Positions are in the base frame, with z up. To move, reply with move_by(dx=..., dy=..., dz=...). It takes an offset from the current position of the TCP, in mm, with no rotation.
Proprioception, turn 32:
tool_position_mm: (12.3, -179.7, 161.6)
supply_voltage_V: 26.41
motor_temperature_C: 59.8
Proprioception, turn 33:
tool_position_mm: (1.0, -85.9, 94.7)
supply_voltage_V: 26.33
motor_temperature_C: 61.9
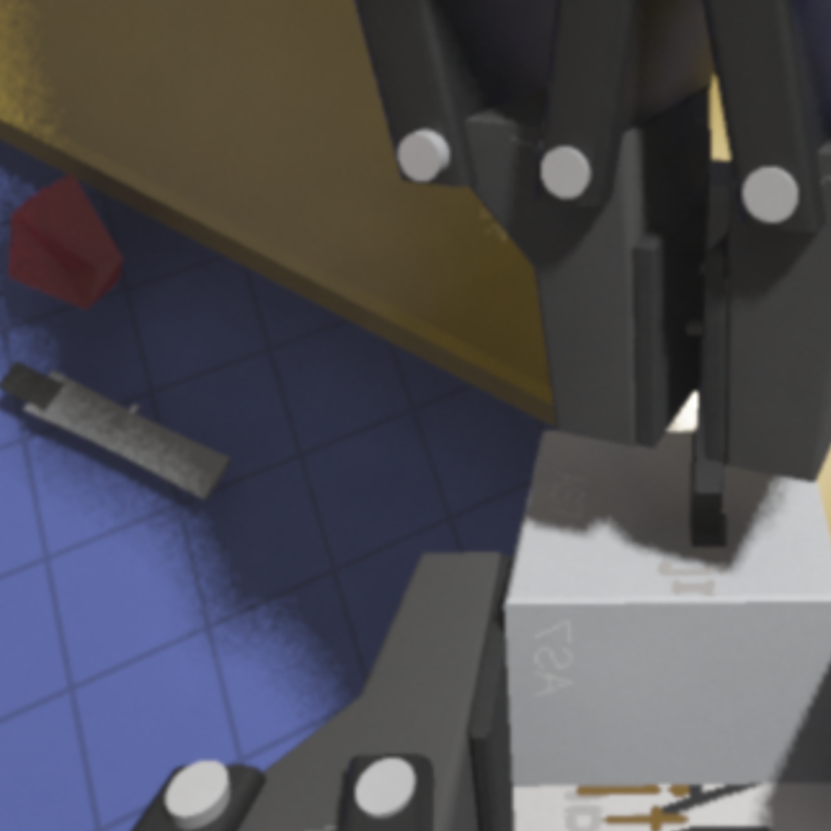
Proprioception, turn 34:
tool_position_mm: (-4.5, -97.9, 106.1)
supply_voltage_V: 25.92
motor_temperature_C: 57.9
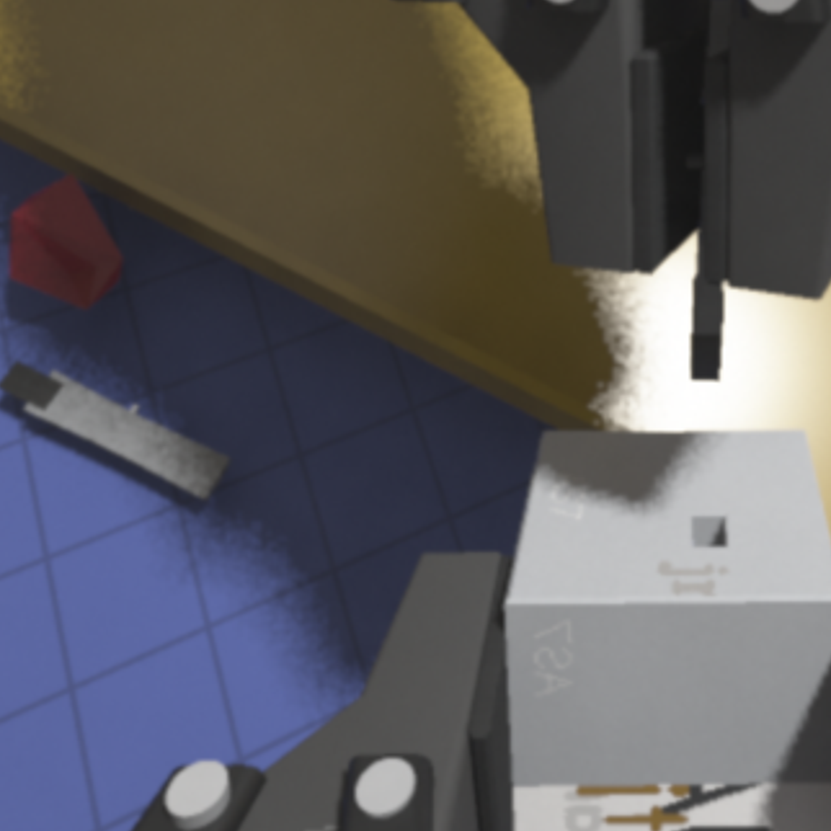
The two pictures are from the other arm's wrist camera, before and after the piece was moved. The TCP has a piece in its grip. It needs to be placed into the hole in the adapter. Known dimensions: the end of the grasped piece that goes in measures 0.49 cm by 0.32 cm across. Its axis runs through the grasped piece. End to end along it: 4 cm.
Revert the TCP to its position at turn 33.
move_by(dx=5.5, dy=12.0, dz=-11.4)
